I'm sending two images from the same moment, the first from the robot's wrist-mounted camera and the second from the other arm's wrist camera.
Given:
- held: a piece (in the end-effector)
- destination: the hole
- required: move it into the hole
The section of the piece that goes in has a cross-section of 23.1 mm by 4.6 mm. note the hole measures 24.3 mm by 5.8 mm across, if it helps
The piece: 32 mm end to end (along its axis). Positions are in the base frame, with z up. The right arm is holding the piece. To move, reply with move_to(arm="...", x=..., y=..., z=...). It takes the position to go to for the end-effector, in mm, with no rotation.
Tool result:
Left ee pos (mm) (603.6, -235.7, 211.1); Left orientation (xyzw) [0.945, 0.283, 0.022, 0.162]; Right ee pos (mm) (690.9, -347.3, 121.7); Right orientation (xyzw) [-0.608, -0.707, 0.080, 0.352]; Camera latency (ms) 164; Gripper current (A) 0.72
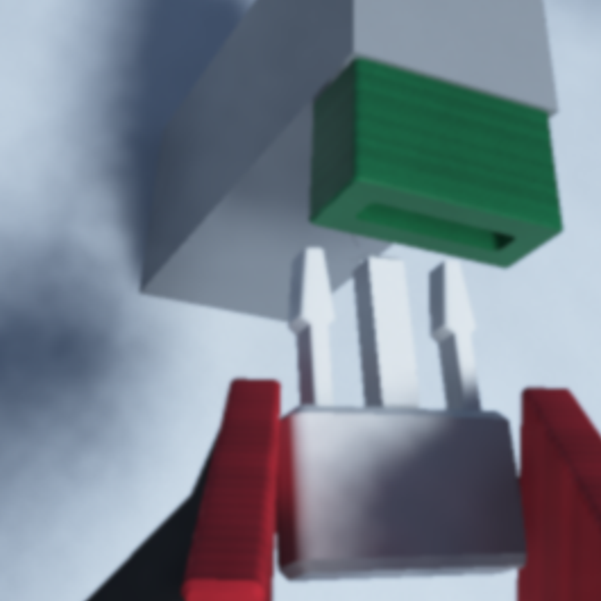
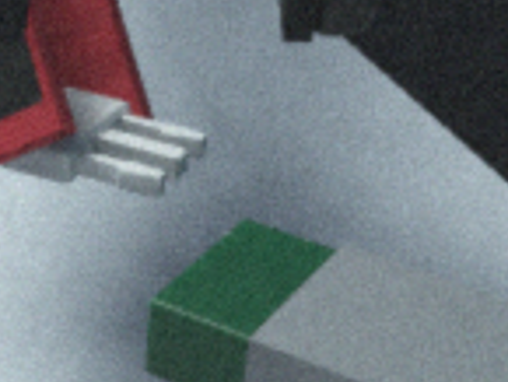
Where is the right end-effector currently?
(690.9, -347.3, 121.7)
